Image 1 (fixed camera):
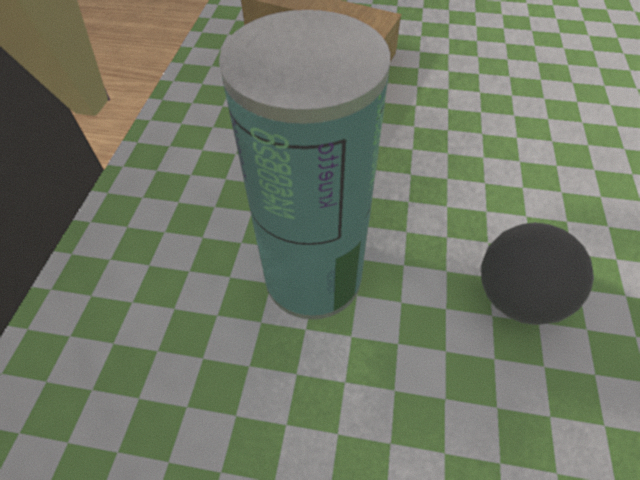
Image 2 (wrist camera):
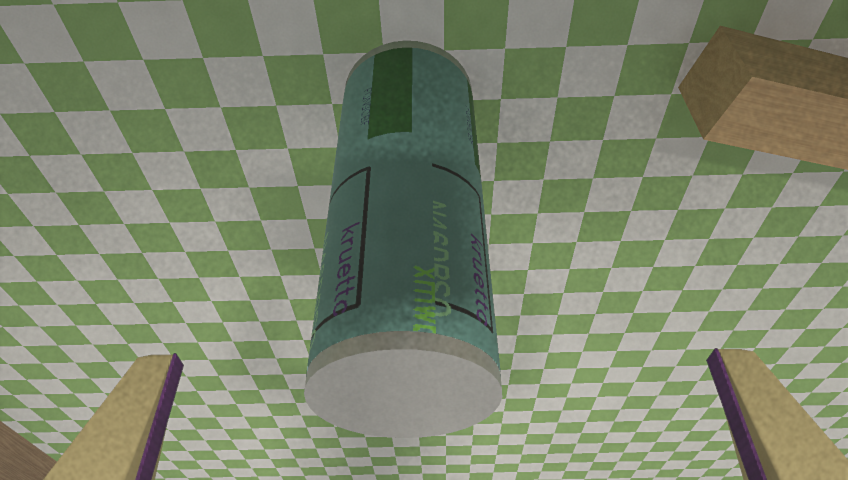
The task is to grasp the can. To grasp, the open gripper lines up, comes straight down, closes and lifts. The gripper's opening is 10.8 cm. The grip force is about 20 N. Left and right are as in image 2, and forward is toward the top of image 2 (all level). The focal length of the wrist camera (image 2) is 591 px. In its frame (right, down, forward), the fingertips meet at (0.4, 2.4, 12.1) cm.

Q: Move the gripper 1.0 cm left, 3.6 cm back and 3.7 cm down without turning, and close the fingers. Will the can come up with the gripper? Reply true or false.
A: true

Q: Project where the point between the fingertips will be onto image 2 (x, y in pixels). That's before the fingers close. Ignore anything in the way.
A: (402, 305)

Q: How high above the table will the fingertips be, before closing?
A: 10.8 cm

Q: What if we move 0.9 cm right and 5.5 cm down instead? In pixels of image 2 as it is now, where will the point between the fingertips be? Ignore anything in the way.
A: (472, 171)

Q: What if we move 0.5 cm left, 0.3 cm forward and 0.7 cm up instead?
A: (420, 381)
